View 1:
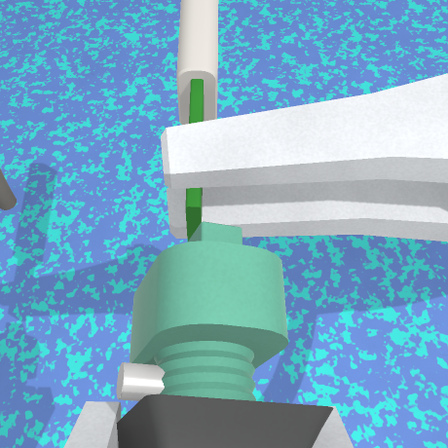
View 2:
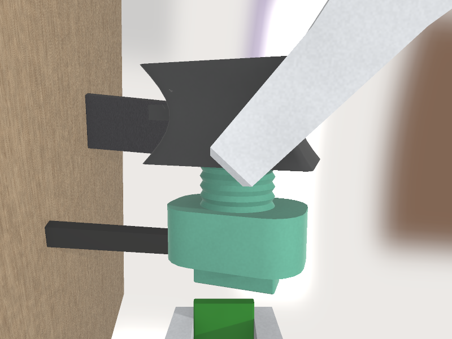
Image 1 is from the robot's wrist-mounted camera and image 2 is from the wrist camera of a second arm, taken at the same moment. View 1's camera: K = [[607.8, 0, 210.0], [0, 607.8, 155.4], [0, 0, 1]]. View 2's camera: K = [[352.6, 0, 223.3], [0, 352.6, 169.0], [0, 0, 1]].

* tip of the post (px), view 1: [193, 226]
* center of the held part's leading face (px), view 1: [204, 248]
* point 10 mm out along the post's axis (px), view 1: [192, 264]
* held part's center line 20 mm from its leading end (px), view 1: [204, 333]
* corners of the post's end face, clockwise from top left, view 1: [185, 206], [200, 206], [201, 244], [187, 243]
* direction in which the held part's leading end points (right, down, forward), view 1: [-0.01, -0.83, 0.56]
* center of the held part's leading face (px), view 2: [236, 282]
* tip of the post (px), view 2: [223, 301]
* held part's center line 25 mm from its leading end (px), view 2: [237, 204]
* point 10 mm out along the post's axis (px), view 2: [223, 271]
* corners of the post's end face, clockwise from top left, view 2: [194, 298], [253, 298], [254, 303], [193, 303]
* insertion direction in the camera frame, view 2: [0.00, 0.99, 0.11]
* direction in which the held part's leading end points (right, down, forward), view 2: [0.00, 0.99, 0.13]
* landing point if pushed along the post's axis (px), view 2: [236, 305]
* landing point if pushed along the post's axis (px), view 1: [204, 218]

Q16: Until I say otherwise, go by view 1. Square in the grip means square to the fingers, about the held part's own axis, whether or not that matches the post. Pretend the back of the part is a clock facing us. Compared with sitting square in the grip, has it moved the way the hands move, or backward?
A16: It has moved the way the hands move, 18°.

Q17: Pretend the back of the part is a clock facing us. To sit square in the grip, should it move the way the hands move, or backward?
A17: It should move backward, 18°.

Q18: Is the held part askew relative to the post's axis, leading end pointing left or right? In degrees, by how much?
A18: 1 deg left

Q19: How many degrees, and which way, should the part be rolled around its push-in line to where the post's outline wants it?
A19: 18° counterclockwise.

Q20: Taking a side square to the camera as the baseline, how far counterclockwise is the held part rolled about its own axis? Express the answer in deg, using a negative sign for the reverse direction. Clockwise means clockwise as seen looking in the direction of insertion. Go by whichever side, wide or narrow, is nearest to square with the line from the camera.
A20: -18

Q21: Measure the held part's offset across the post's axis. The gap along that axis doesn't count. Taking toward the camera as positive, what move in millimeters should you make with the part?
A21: -4 mm

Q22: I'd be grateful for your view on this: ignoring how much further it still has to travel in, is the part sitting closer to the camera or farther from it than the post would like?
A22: closer
